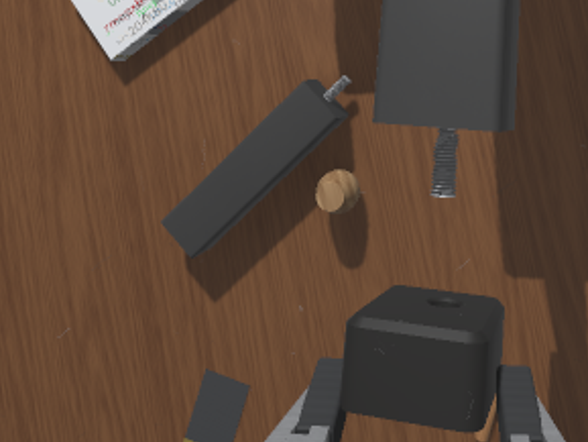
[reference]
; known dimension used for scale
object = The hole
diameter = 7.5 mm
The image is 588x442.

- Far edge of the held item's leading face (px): (443, 194)
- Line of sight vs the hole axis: 78°
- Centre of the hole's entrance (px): (444, 302)
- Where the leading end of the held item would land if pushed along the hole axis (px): (435, 301)
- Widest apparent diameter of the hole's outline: 34 px
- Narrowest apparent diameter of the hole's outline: 8 px

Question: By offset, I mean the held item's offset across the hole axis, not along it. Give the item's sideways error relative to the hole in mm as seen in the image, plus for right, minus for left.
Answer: -2 mm
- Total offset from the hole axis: 2 mm
